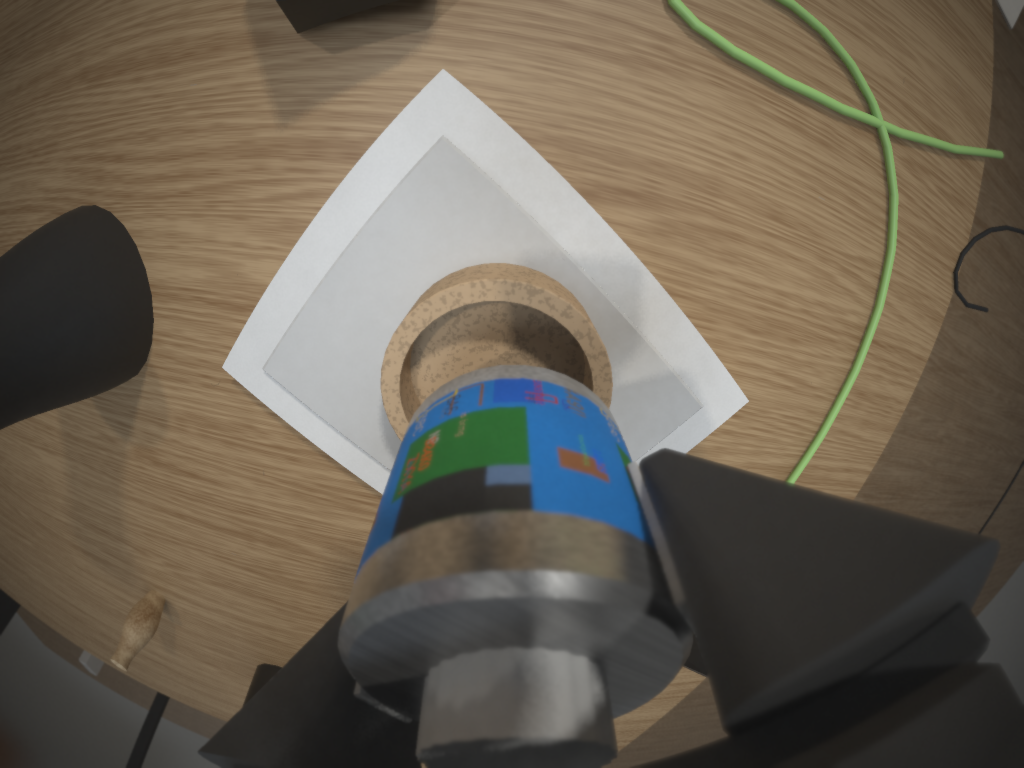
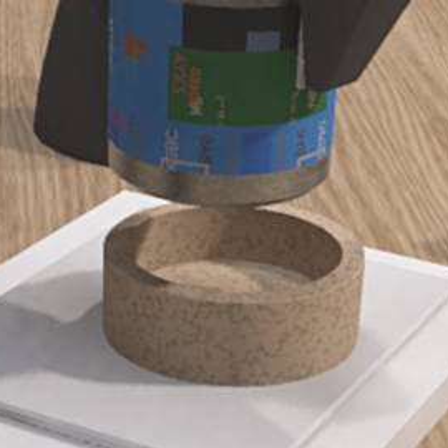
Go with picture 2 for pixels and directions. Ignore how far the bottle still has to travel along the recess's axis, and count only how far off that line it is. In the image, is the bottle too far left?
Yes

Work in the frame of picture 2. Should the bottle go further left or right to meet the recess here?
right

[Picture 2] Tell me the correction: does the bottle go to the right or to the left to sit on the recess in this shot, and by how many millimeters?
To the right, 4.5 millimeters

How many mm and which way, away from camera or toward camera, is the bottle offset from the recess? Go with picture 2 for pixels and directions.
6.2 mm toward the camera.

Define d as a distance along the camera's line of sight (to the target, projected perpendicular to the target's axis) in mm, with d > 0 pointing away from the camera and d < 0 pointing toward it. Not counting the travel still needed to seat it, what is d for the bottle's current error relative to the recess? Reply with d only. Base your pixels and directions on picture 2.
-6.2
